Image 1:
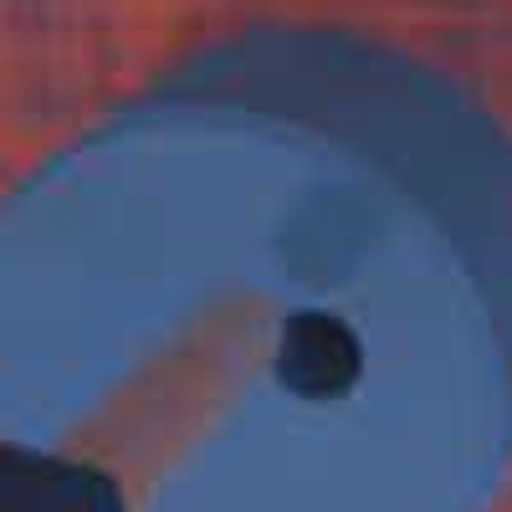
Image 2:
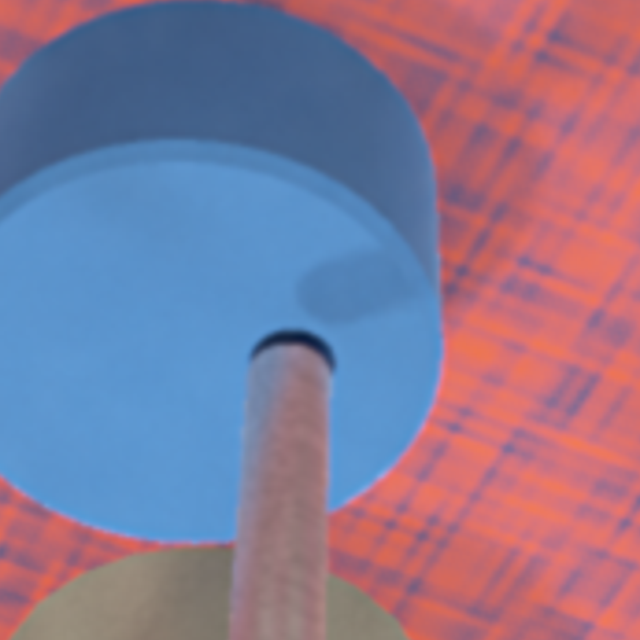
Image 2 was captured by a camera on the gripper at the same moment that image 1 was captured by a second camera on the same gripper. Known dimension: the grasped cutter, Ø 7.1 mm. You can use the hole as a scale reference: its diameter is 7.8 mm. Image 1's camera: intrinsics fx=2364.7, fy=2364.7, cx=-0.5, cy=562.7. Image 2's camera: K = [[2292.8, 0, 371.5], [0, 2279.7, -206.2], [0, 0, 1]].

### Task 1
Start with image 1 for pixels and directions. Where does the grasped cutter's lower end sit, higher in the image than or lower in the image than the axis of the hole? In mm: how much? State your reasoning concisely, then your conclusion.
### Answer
Leading end at (240, 324), hole at (314, 355)
Gap along the axis ≈ 8.7 mm
Pushed straight in, it lands at (278, 283)
Its miss has a component of 65.3 px toward the top of the picture
Scale that way ≈ 12.01 px/mm
Offset = 65.3 / 12.01 = 5.4 mm
=> 5.4 mm higher
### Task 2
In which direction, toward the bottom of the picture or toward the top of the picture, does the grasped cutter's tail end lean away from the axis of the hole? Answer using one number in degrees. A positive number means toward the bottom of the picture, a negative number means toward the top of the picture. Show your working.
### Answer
Leading end at (240, 324)
20 mm back along its center line: (141, 430)
If it were straight, that would be at (141, 430)
The difference has a component of 0.0 px toward the top of the picture
At about 13.43 px/mm, that's 0.0 / 13.43 = 0.0 mm
Its tail end leans asin(0.0 / 20) = 0° that way
=> 0
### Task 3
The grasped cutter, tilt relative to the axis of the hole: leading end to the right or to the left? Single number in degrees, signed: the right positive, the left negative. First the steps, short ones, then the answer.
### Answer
Leading end at (240, 324)
20 mm back along its center line: (141, 430)
If it were straight, that would be at (141, 430)
The difference has a component of 0.0 px to the right
At about 14.1 px/mm, that's 0.0 / 14.1 = 0.0 mm
Its tail end leans asin(0.0 / 20) = 0° that way
=> 0
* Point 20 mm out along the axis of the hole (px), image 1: (227, 460)
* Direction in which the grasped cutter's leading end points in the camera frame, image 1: [0.42, -0.44, 0.80]
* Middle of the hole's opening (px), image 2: (292, 362)
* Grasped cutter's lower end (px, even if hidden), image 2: (288, 372)
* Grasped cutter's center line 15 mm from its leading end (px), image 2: (283, 499)
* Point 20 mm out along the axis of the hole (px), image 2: (285, 525)
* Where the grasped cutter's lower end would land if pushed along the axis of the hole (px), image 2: (291, 306)
